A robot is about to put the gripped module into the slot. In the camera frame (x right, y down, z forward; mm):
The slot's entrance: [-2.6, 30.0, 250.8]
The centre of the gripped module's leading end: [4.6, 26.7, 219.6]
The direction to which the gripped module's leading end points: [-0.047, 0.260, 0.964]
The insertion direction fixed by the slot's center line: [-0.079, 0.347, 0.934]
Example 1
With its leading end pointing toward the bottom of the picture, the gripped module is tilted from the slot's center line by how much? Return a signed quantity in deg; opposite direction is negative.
-5

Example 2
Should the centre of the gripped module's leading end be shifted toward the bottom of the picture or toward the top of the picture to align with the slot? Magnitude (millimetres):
7.7 mm up

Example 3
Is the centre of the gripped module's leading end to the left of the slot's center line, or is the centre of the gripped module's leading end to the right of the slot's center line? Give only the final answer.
Right
